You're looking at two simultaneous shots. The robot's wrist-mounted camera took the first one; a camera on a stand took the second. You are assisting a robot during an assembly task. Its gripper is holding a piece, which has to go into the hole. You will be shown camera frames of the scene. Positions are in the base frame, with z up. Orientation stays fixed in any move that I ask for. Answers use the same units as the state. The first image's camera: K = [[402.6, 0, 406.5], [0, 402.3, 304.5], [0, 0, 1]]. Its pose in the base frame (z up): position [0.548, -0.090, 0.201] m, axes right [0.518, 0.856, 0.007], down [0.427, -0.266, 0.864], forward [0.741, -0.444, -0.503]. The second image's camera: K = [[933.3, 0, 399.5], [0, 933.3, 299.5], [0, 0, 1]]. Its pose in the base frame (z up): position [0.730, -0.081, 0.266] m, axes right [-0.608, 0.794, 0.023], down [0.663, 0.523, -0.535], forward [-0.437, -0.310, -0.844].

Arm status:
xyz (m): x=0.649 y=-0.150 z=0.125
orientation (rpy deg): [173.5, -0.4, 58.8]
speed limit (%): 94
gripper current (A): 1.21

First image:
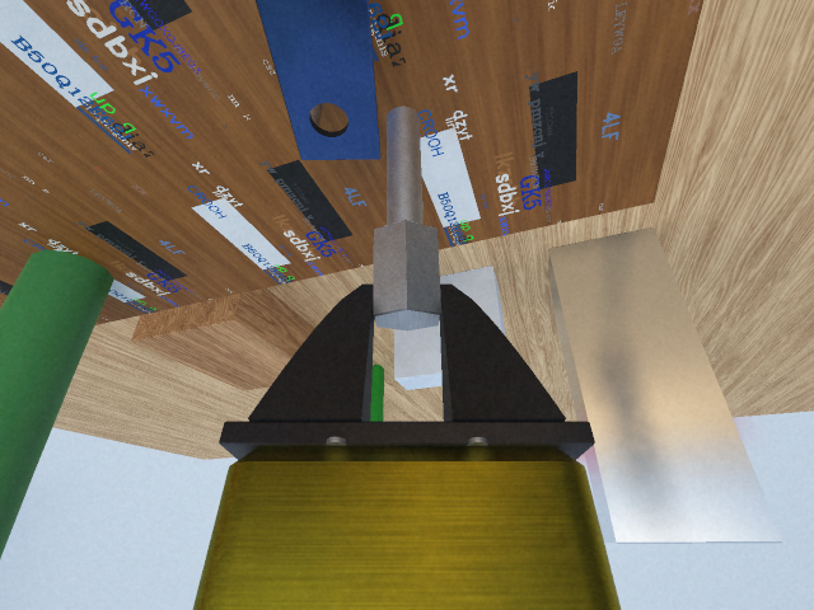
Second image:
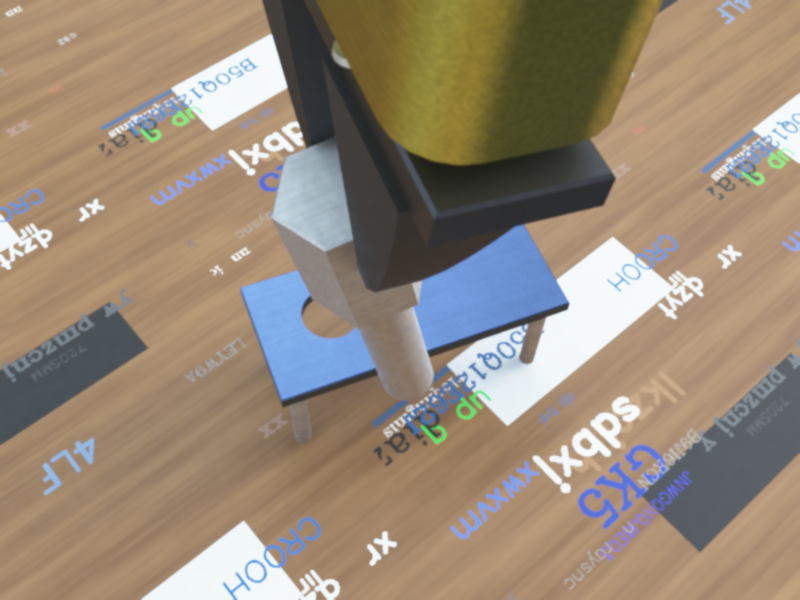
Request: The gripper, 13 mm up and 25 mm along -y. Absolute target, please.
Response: x=0.649 y=-0.175 z=0.138
